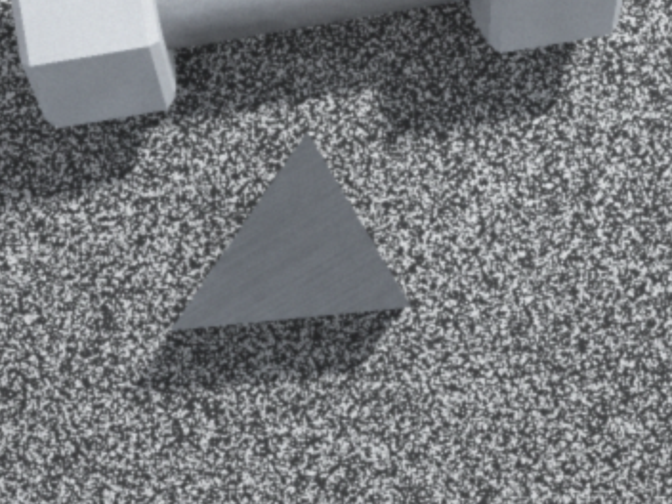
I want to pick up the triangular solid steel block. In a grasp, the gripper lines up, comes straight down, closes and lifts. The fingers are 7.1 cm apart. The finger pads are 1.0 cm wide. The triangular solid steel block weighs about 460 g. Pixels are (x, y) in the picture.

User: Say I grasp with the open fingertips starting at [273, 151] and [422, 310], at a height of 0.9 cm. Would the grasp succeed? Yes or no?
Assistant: Yes
